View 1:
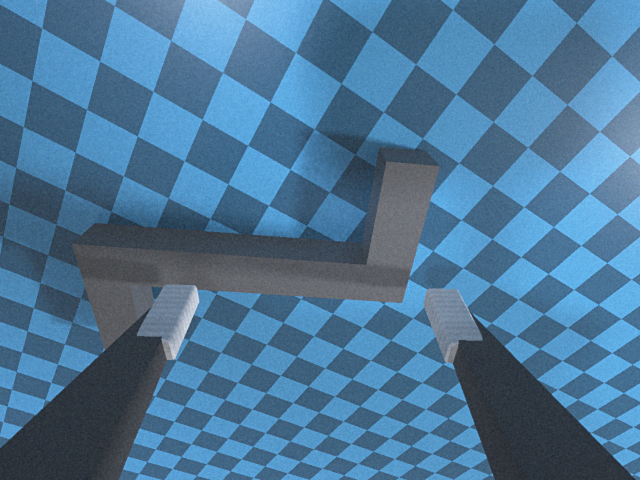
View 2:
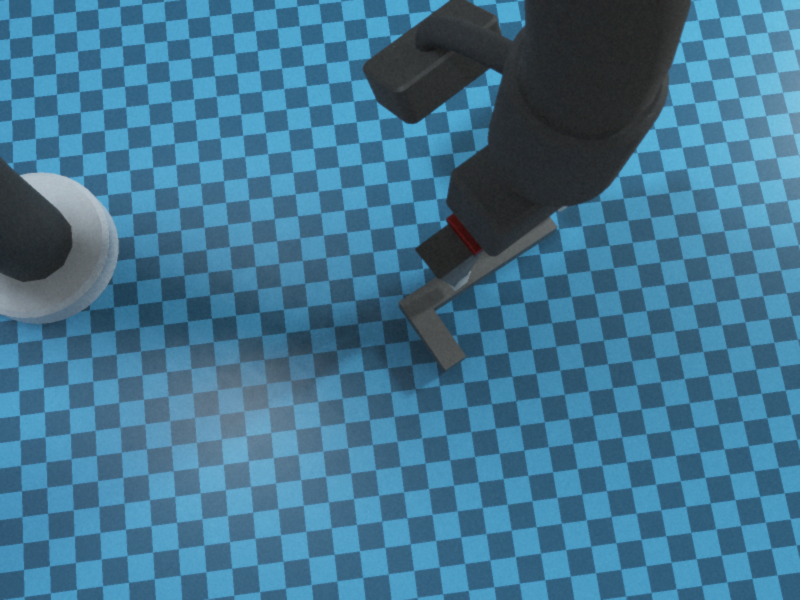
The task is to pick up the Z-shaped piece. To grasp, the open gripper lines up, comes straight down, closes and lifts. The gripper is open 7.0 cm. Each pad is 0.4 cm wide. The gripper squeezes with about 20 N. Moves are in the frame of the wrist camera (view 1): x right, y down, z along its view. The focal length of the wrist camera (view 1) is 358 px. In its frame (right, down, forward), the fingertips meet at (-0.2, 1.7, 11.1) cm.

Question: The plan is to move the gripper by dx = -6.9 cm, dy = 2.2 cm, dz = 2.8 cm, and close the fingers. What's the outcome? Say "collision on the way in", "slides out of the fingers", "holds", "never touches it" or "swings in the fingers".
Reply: holds

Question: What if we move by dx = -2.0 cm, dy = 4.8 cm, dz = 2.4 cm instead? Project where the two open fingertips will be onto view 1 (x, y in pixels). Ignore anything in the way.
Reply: (165, 410) and (352, 412)

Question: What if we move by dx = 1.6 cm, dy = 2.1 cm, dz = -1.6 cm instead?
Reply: (238, 382) and (502, 385)

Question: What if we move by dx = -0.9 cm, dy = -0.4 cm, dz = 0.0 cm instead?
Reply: (170, 279) and (396, 283)

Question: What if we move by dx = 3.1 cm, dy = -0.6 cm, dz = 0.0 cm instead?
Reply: (298, 272) and (523, 275)

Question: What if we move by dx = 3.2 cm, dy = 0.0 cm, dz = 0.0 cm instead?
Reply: (301, 293) and (525, 296)
